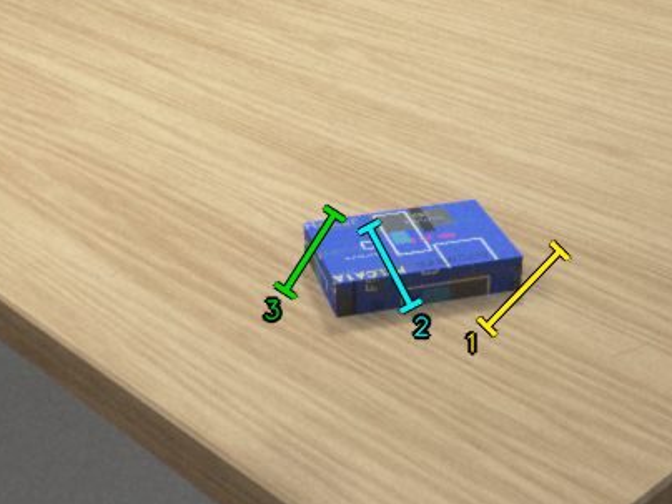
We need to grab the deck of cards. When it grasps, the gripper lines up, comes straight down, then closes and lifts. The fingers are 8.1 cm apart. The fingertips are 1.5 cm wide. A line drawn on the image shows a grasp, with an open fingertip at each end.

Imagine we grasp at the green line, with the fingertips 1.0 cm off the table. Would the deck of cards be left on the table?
Yes.
